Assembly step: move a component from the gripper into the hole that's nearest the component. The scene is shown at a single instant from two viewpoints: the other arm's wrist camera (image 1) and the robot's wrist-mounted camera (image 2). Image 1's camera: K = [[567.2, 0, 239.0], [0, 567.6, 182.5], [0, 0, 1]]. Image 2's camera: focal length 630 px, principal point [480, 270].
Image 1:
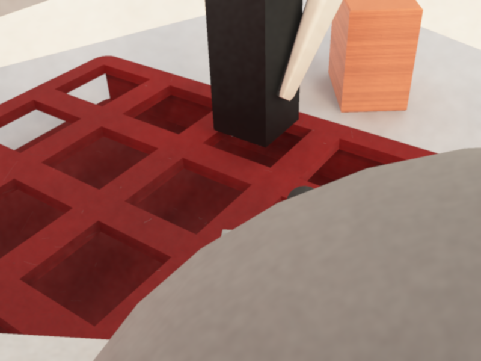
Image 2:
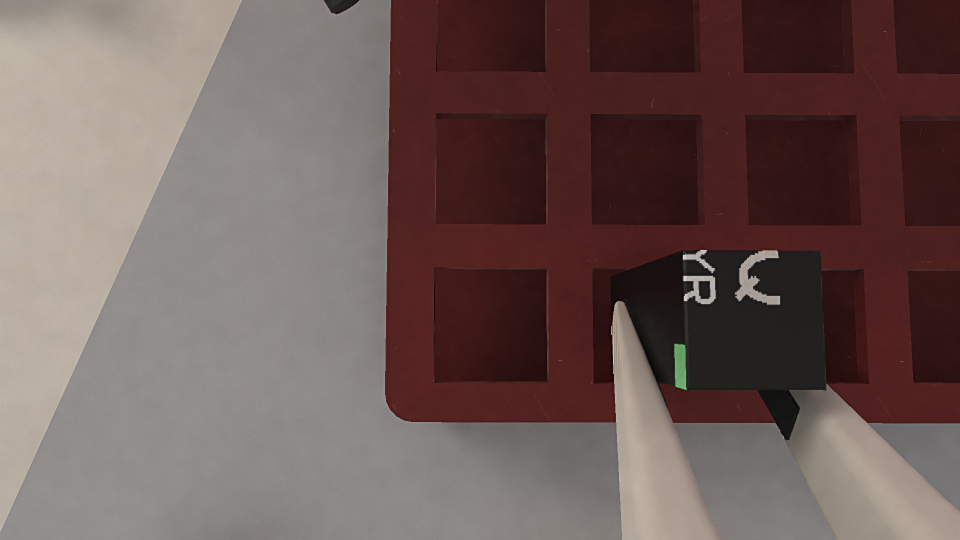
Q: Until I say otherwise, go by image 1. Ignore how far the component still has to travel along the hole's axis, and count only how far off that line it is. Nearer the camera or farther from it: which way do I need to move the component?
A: Farther from it.
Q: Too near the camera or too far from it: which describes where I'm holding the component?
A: Too near the camera.
